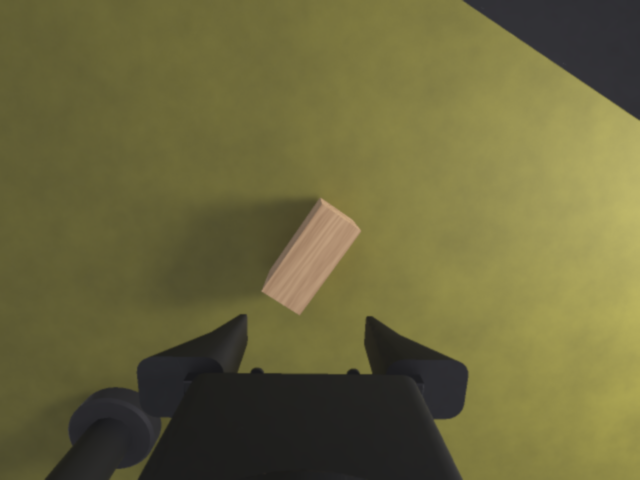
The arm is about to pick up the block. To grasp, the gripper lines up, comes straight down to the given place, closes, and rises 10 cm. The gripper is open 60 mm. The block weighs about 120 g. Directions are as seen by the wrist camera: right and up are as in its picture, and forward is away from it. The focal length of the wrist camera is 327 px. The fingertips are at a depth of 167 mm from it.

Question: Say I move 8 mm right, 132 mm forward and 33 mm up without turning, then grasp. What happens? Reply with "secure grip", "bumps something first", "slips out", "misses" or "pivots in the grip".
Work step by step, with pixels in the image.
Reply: Open fingertips: (288, 253) and (354, 255)
Their height above the table: 30 mm
Way in: a finger hits the block at (283, 269).
Answer: bumps something first

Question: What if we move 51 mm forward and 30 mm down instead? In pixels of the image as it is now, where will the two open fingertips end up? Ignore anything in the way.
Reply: (264, 352) and (354, 353)

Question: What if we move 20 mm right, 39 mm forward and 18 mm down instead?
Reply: (292, 341) and (387, 342)

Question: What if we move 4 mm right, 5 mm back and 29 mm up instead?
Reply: (253, 273) and (374, 276)

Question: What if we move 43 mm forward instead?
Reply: (262, 310) and (355, 312)

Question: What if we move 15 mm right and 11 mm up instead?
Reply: (278, 307) and (394, 309)

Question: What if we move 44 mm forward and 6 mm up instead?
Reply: (262, 301) and (355, 303)

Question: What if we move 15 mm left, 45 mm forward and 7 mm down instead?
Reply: (240, 320) and (332, 322)

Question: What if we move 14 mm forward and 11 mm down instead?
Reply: (252, 341) and (360, 343)
